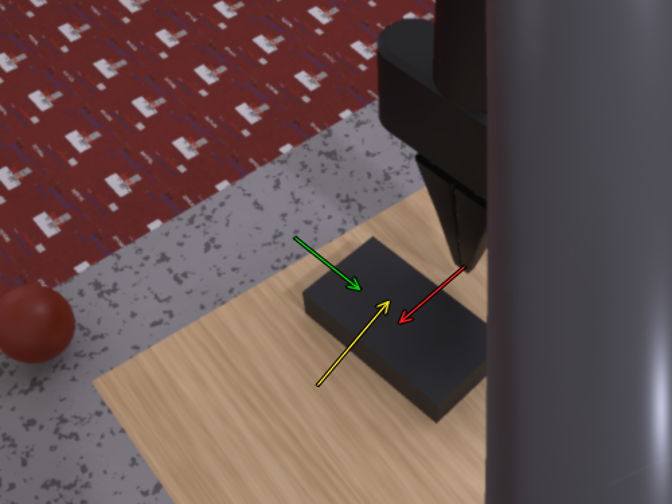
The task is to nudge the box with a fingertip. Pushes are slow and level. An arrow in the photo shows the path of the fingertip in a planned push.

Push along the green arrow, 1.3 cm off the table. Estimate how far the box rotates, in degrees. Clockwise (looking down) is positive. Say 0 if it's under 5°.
0
